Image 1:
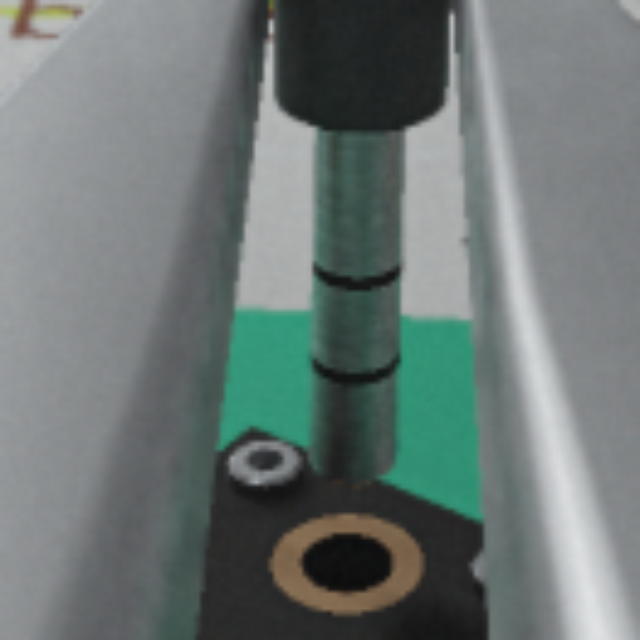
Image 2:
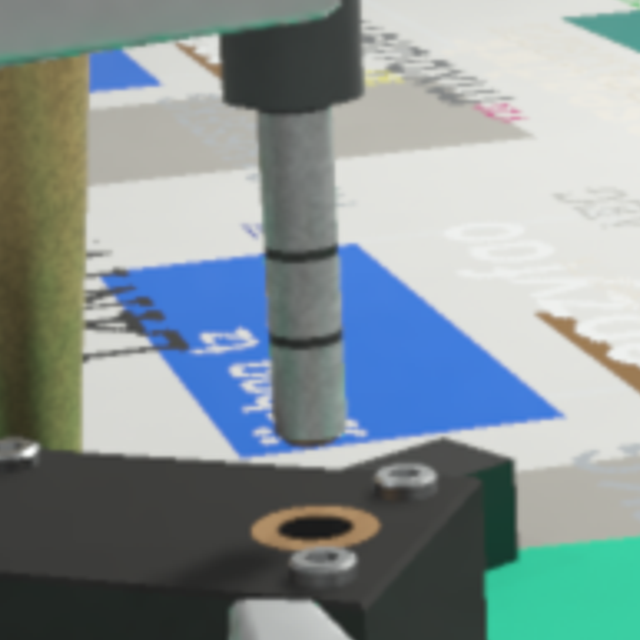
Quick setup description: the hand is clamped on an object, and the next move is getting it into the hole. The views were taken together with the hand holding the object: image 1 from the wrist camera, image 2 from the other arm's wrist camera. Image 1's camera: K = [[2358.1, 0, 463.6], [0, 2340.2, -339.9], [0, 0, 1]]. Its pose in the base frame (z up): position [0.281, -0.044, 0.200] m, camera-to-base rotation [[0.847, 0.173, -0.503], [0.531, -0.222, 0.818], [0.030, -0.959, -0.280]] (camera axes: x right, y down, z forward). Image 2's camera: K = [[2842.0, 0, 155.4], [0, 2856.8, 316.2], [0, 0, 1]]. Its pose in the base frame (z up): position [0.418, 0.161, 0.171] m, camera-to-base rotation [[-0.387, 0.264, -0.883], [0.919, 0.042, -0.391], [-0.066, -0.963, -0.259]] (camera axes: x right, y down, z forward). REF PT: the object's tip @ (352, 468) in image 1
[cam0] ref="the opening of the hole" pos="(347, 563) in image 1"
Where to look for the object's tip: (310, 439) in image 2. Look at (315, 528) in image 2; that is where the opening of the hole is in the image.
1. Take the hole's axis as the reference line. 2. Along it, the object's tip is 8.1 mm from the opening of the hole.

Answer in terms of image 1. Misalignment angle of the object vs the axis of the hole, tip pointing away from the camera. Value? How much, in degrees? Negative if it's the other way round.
0
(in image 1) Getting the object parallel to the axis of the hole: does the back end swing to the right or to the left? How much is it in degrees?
0 degrees
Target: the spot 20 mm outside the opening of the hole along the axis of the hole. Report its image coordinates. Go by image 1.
(352, 324)
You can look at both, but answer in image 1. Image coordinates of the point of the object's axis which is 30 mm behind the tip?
(360, 93)
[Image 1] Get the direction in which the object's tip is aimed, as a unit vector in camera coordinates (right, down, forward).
[-0.03, 0.96, 0.28]
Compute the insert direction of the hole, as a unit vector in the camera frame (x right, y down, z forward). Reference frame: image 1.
[-0.03, 0.96, 0.28]
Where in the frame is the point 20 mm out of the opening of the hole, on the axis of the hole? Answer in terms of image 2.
(303, 305)
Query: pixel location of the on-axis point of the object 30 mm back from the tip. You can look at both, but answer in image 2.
(293, 96)
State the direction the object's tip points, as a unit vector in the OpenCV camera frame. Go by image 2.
[0.06, 0.96, 0.26]
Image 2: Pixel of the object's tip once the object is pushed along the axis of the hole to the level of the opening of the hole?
(315, 529)
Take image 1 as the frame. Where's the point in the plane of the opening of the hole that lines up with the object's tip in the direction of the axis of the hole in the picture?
(350, 563)
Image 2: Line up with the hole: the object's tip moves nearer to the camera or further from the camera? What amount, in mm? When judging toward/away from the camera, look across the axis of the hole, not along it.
further, 0.2 mm
